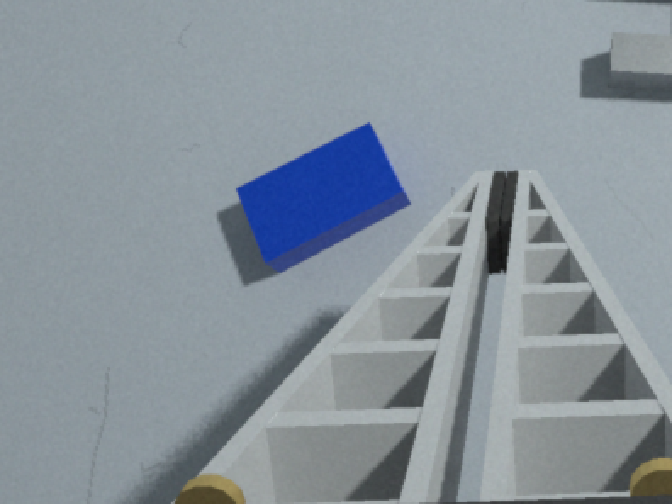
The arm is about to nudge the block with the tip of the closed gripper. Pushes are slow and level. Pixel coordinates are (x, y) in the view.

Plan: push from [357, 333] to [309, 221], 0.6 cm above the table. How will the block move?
It slides, and turns clockwise by about 25° (seen from above).

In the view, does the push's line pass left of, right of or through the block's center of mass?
Left of it

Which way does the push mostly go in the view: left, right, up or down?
up
